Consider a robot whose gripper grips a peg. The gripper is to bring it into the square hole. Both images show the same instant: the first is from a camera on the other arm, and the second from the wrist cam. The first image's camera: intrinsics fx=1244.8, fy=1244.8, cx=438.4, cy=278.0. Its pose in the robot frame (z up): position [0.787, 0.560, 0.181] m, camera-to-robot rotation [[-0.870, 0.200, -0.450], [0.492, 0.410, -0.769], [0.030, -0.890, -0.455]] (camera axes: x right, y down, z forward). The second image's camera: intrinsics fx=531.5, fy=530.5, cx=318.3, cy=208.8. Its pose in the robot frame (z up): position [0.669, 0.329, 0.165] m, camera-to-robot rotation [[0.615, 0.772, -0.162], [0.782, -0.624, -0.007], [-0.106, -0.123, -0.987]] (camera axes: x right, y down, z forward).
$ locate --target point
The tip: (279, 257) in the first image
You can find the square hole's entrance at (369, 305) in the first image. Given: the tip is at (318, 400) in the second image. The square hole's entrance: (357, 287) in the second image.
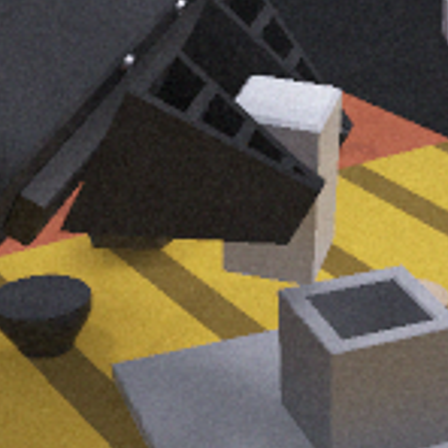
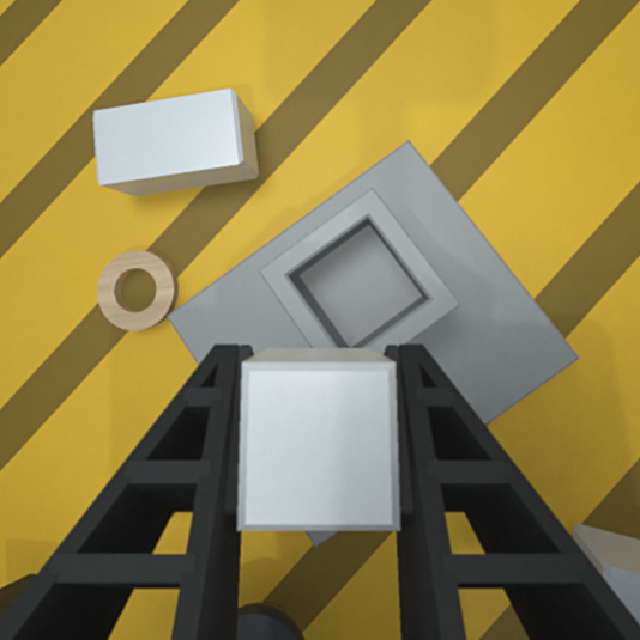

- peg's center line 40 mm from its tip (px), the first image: (283, 111)
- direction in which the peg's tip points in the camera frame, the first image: [-0.10, 0.83, 0.55]
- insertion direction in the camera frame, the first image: [-0.03, 0.89, 0.45]
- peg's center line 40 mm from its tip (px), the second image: (318, 440)
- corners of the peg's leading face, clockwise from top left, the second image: (274, 353), (363, 353), (364, 448), (272, 448)
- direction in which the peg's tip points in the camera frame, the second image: [0.00, 0.20, 0.98]
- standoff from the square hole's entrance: 6.4 mm
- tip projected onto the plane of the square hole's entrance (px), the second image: (321, 393)
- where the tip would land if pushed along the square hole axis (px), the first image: (280, 280)
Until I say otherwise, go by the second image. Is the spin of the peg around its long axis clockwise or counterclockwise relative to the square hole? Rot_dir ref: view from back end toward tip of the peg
clockwise
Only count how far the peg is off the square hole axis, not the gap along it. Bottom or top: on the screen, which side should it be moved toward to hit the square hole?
top
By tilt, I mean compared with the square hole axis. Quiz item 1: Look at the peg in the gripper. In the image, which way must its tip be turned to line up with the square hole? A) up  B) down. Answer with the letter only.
A
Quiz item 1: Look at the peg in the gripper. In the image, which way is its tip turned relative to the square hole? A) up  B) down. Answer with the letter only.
B
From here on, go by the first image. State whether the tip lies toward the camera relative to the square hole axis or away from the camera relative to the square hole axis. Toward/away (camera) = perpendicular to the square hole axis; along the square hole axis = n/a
away
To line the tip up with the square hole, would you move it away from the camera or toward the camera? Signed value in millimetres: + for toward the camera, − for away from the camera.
13.9
